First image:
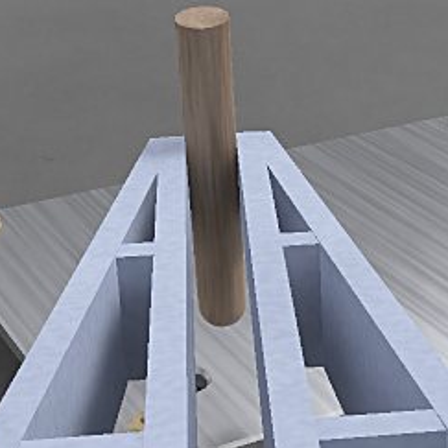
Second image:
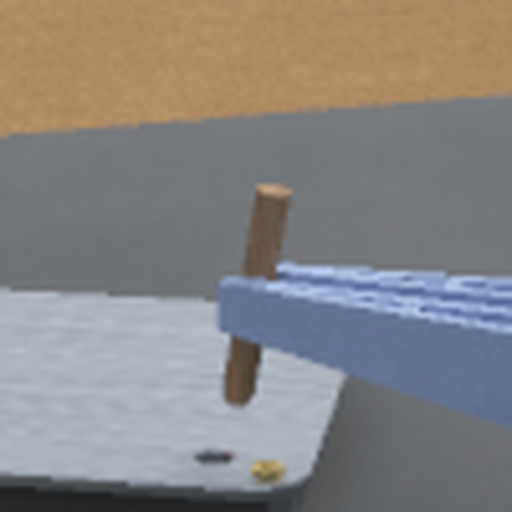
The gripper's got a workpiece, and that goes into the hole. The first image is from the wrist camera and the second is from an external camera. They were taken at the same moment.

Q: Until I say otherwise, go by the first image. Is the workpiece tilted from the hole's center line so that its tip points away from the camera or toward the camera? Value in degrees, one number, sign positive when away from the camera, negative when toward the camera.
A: +8.9
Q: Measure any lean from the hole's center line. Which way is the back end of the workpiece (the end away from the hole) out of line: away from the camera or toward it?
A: Toward it
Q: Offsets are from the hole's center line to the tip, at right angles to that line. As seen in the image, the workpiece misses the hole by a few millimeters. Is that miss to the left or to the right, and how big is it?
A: To the right, 4.6 mm
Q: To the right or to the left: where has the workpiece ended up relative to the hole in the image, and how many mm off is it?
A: To the right, 4.6 mm
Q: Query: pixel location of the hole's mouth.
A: (180, 380)
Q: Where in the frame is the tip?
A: (223, 322)
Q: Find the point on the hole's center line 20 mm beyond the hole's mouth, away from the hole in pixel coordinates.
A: (165, 192)
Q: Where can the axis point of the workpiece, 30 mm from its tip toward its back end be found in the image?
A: (203, 39)
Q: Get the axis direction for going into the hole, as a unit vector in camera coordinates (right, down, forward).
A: [0.03, 0.92, 0.38]
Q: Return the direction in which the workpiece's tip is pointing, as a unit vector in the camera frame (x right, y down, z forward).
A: [0.02, 0.85, 0.52]
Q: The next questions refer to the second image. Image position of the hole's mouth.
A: (214, 456)
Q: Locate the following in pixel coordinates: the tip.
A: (235, 405)
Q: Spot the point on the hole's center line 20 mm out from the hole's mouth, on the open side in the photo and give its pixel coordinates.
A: (218, 318)
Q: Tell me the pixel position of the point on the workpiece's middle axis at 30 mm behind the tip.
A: (271, 204)
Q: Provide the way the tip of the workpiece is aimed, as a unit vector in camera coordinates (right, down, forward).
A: [-0.09, 0.86, 0.50]
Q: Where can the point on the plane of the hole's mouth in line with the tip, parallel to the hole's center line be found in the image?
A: (234, 447)
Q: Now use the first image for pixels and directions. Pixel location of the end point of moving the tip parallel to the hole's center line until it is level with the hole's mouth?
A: (227, 378)
